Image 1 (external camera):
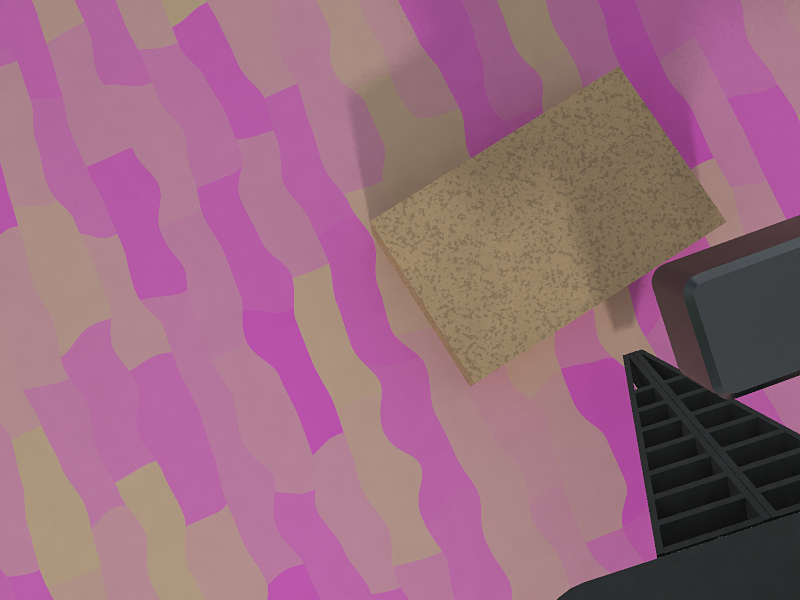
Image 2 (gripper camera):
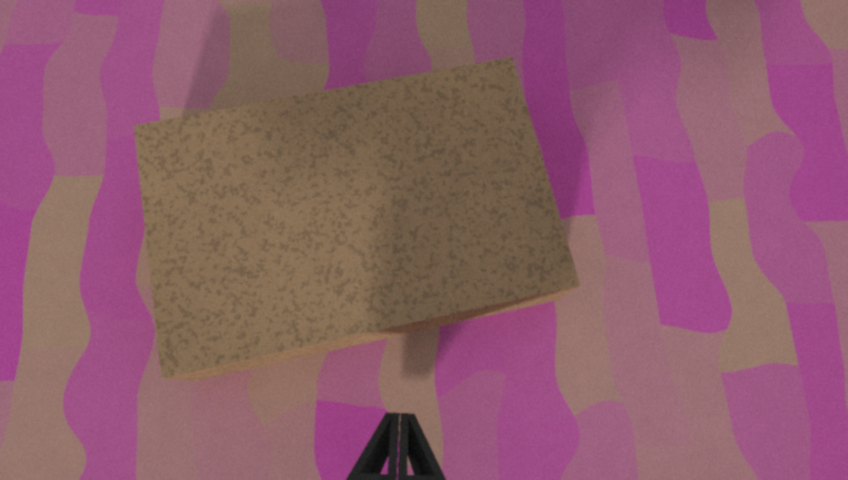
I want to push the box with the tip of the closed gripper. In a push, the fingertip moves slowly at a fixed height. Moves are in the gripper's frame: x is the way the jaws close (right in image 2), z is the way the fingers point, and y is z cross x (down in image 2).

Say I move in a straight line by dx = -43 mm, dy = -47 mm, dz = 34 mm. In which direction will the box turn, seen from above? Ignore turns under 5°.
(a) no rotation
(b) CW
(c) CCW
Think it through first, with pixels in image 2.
The push goes from (399, 430) to (262, 215).
In image 2, it goes mostly up.
The center of mass is at (355, 217).
The push's line passes left of the center of mass.
Pushing up, left of the center of mass, turns it clockwise.
Answer: b
